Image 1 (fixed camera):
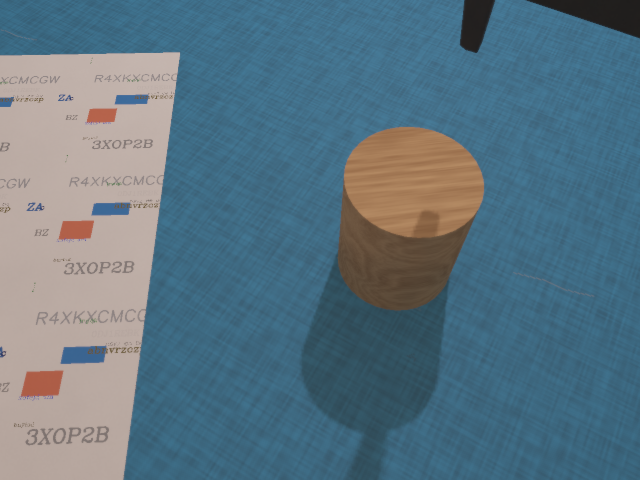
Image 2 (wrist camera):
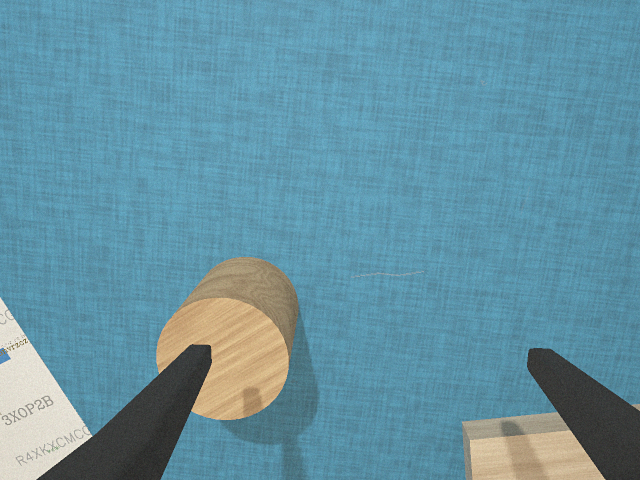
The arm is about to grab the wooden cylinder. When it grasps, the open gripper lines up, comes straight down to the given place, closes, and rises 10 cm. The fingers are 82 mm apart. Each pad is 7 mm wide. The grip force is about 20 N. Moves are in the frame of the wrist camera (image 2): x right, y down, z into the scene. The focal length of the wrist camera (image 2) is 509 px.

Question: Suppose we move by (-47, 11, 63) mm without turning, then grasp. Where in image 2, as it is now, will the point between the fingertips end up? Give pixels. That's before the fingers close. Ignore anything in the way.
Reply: (229, 347)

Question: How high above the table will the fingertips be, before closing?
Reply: 35 mm

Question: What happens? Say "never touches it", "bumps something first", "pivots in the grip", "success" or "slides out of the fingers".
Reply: success

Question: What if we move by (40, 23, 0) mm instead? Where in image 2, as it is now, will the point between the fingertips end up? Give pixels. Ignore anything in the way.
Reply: (522, 446)

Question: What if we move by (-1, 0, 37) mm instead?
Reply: (354, 331)

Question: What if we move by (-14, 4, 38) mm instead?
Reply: (314, 341)

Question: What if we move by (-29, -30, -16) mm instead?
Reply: (246, 241)

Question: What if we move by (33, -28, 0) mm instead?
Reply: (495, 249)

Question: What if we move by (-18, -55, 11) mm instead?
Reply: (301, 153)

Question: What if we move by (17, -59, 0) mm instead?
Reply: (434, 130)
